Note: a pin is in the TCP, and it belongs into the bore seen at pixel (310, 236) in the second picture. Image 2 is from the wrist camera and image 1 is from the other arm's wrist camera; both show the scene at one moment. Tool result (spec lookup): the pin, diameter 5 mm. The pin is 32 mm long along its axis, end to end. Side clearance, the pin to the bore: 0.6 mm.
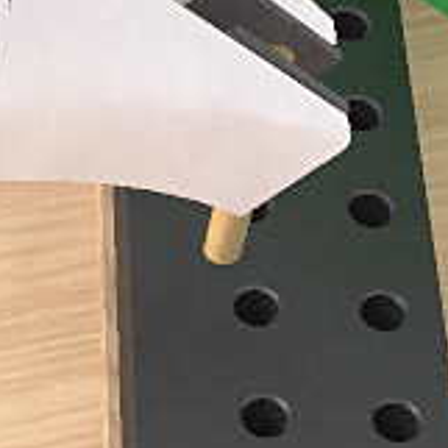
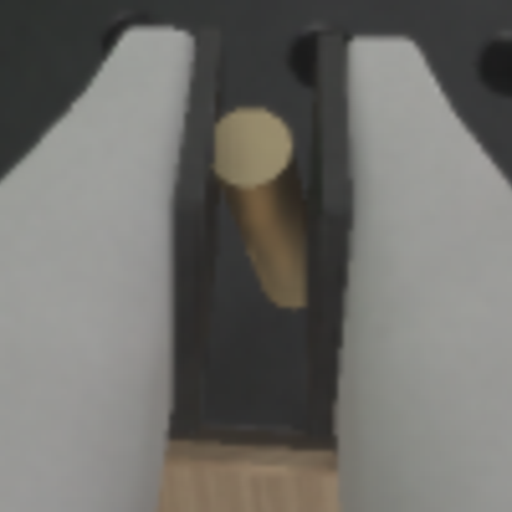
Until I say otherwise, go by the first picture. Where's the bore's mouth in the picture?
(256, 305)
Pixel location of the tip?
(222, 250)
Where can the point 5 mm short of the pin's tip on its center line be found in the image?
(229, 223)
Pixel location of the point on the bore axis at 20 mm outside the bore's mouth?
(291, 212)
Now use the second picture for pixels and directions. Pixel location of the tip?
(293, 279)
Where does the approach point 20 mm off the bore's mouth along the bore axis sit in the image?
(313, 162)
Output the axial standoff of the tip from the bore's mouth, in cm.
1.06
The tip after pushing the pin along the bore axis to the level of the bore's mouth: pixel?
(293, 309)
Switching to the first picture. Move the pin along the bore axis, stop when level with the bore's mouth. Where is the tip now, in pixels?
(207, 298)
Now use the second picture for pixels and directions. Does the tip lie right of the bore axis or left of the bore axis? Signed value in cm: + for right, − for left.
-0.13
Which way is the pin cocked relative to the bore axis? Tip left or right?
Right
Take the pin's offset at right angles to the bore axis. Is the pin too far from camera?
No
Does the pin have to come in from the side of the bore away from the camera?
No
